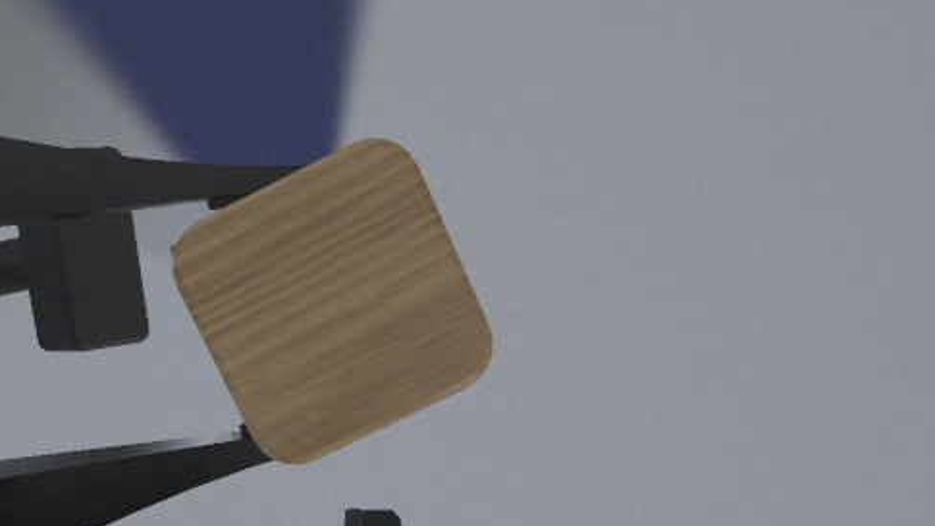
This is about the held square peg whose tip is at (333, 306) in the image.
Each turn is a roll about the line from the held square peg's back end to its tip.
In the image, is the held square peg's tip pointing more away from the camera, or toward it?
toward
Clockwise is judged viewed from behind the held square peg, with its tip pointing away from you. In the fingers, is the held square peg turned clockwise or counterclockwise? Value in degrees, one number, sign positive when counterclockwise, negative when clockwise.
-19
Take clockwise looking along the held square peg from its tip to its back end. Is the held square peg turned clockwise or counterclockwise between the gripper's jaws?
counterclockwise
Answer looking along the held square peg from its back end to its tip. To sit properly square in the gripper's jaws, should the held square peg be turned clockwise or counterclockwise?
counterclockwise
